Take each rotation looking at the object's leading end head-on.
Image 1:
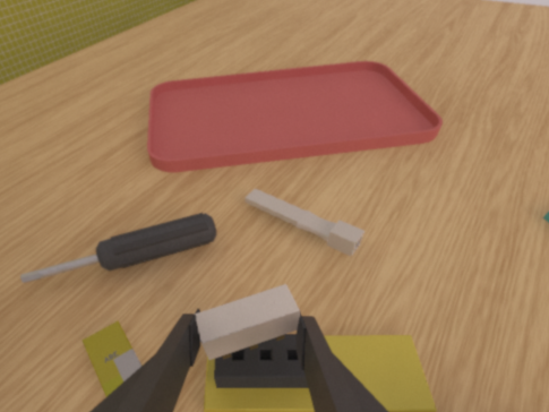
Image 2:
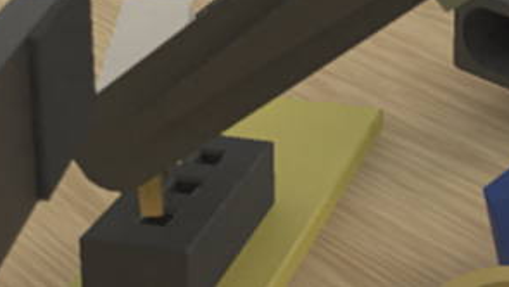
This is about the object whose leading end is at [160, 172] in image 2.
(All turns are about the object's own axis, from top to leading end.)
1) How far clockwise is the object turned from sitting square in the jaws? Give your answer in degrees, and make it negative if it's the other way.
+20

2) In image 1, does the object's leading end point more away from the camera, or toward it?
Away

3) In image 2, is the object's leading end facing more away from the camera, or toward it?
Away
